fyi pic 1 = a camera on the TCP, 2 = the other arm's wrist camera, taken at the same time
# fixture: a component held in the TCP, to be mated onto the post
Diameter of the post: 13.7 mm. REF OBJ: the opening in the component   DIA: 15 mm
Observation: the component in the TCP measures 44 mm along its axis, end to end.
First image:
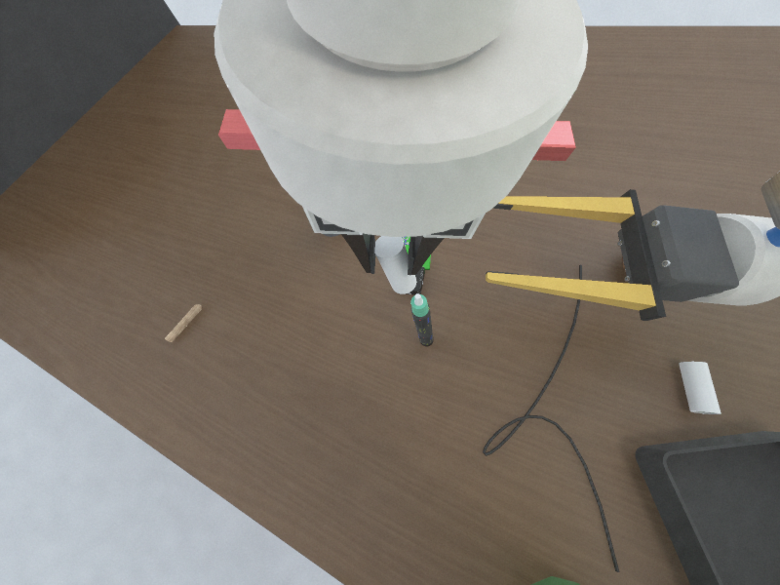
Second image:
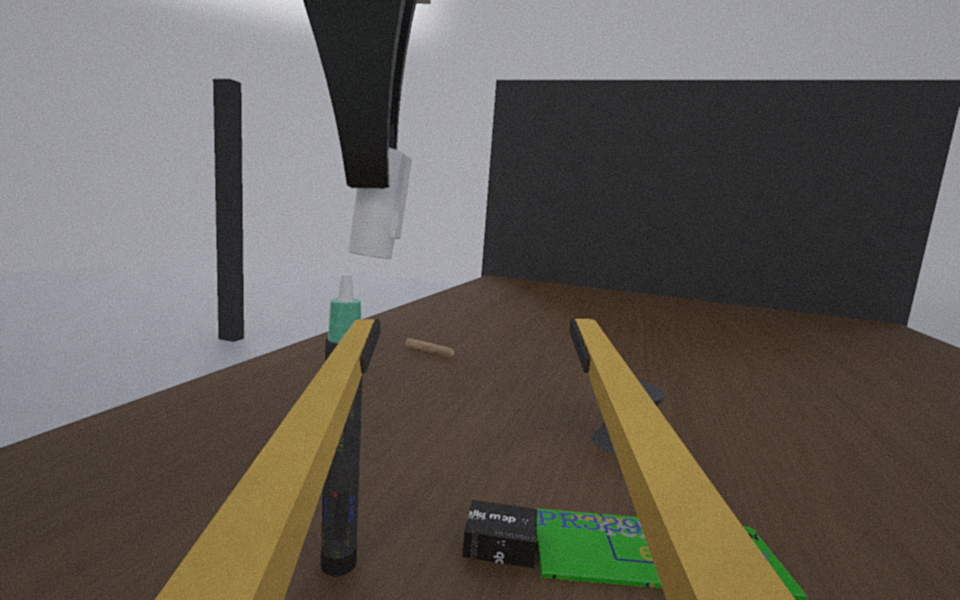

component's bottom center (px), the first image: (404, 283)
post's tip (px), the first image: (417, 296)
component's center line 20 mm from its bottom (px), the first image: (397, 268)
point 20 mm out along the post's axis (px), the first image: (415, 284)
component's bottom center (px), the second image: (369, 255)
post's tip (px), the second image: (346, 274)
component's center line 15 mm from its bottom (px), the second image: (374, 220)
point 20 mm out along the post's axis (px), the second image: (347, 225)
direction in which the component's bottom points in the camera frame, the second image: [-0.16, 0.98, 0.09]
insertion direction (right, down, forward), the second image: [-0.08, 0.98, 0.18]
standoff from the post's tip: 7.3 mm
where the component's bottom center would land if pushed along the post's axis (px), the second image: (369, 272)
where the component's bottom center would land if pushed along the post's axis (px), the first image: (405, 287)
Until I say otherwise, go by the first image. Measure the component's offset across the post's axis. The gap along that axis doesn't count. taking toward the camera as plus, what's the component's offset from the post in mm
-9.6 mm
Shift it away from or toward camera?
Toward
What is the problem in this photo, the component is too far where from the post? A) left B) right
A
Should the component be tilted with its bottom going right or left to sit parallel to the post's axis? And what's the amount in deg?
4 deg left
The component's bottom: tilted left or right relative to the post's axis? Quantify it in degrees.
4 deg right
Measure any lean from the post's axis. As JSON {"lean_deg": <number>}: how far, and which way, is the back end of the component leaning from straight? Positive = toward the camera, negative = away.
{"lean_deg": -6}
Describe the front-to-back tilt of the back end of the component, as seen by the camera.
Leaning away from the camera
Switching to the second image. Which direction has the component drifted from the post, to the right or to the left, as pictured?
It has drifted to the right.
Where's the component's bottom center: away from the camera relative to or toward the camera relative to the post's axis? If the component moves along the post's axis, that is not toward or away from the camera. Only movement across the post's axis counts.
away
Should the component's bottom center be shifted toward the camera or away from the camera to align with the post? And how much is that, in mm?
7.8 mm toward
